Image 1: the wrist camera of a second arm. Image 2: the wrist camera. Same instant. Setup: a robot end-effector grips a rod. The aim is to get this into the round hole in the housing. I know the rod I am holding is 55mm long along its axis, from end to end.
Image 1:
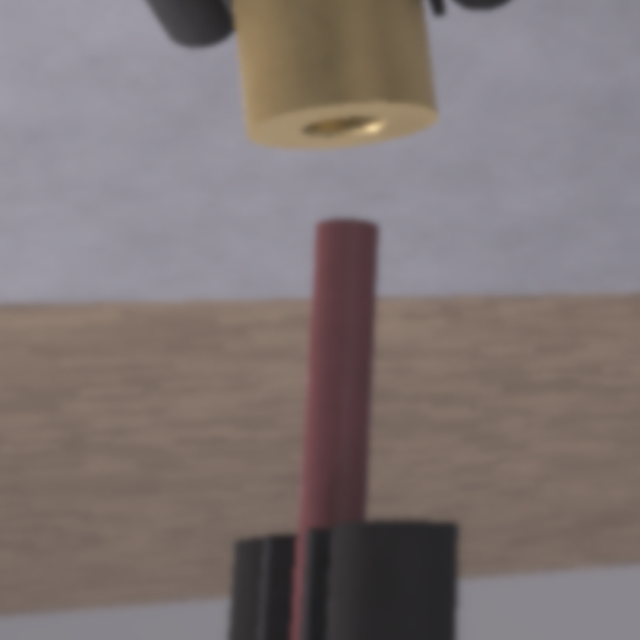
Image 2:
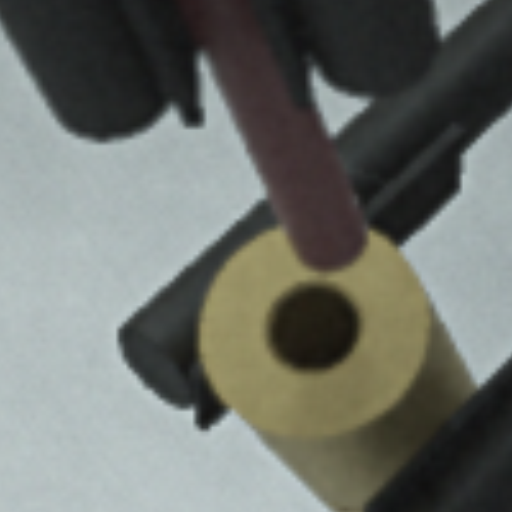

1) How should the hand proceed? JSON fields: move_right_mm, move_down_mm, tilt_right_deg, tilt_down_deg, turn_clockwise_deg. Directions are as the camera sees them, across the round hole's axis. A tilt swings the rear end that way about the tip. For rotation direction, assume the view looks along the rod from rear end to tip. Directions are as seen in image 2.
{"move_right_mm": -2.8, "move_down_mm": 3.6, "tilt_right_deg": 2, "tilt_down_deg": 10, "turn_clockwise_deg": 0}
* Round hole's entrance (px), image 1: (344, 127)
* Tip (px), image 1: (347, 226)
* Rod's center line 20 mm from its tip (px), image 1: (335, 462)
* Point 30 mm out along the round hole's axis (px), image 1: (382, 462)
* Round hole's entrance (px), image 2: (314, 327)
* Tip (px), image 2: (330, 239)
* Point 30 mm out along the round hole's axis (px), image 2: (215, 191)
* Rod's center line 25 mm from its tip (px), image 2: (245, 43)
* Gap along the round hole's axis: 9.8 mm
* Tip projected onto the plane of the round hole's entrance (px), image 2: (356, 281)
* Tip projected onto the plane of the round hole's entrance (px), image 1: (335, 115)
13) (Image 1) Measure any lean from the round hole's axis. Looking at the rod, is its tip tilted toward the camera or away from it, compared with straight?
away
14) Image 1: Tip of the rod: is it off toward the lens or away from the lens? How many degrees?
Away from the lens, 6°
